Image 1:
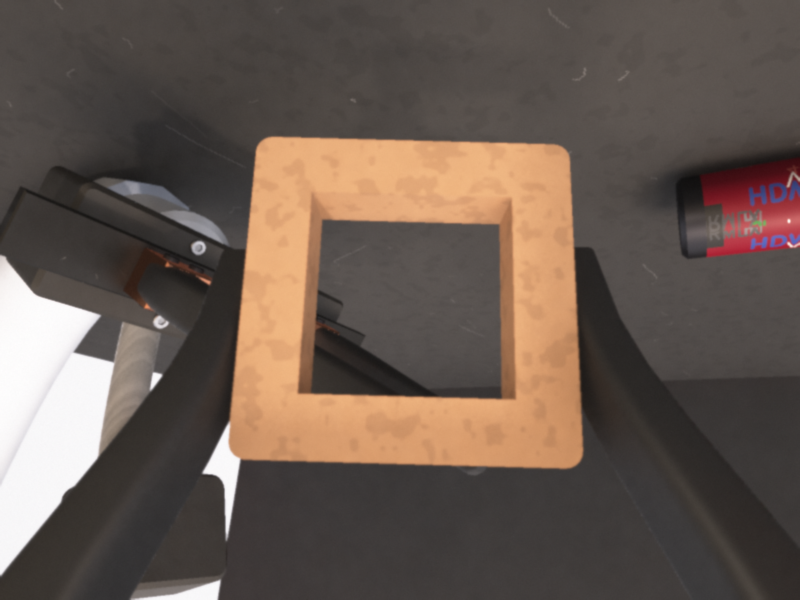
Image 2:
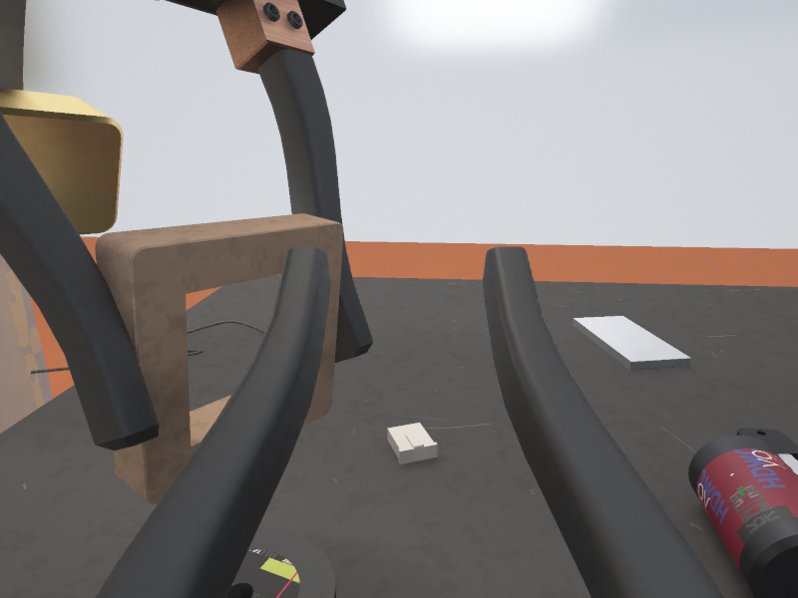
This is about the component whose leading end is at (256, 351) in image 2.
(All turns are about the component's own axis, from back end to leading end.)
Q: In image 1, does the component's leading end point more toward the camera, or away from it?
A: Away

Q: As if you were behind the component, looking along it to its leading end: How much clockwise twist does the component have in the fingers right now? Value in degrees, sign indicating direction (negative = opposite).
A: 2
